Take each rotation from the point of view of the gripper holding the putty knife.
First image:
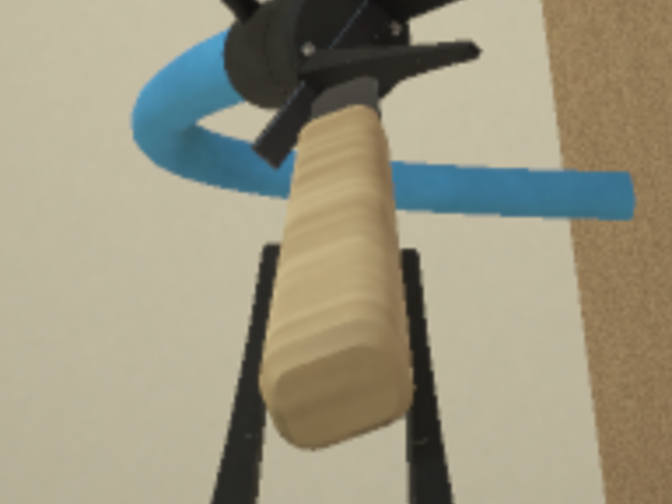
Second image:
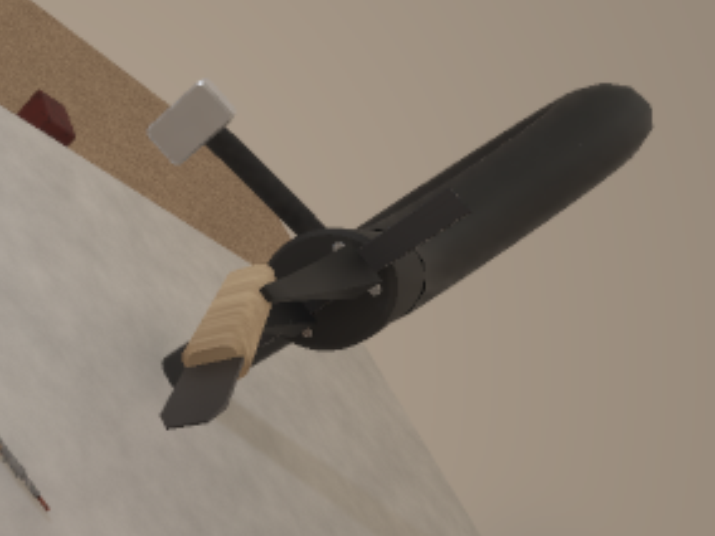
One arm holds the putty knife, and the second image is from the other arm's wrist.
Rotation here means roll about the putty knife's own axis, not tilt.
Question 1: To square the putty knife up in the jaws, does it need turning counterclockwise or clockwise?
Clockwise
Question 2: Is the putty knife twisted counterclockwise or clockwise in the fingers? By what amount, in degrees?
Counterclockwise, 22.6°
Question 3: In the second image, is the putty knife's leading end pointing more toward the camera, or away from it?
Toward
